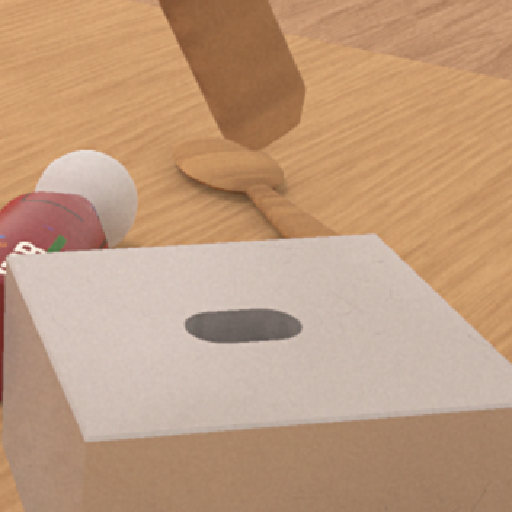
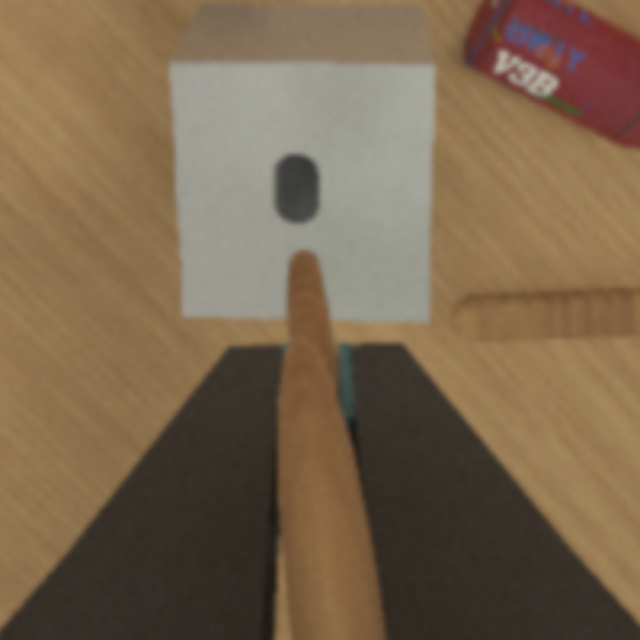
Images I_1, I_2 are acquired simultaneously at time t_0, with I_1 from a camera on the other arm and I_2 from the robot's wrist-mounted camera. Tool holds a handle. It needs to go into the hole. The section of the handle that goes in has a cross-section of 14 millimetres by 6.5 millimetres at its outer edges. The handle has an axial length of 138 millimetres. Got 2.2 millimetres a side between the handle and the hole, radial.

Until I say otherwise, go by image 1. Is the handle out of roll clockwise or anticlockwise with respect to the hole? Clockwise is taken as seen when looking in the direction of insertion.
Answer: Anticlockwise
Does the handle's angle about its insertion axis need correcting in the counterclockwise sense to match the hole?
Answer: No.
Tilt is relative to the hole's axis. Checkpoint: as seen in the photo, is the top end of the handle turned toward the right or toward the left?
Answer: left
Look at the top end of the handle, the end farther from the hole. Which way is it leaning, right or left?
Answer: Left
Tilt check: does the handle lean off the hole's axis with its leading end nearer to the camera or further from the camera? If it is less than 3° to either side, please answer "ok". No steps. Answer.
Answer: Further
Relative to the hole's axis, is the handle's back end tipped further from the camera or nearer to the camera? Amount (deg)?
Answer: 7° nearer
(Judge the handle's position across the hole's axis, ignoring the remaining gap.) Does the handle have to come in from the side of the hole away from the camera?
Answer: Yes
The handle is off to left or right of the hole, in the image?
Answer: Right
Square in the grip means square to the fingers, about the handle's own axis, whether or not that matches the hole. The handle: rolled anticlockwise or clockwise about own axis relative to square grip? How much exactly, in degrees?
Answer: 9° anticlockwise
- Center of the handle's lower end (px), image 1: (274, 135)
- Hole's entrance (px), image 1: (243, 325)
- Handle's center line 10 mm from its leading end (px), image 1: (247, 75)
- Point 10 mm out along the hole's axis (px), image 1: (250, 266)
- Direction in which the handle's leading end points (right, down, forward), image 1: [0.48, 0.76, 0.45]
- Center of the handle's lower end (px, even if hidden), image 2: (307, 284)
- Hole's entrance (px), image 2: (296, 189)
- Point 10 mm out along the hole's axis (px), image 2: (293, 214)
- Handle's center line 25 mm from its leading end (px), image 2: (309, 307)
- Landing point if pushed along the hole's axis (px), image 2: (314, 201)
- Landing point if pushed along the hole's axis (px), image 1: (253, 312)
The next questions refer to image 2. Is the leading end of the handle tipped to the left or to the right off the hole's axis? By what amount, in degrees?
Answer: 1° left
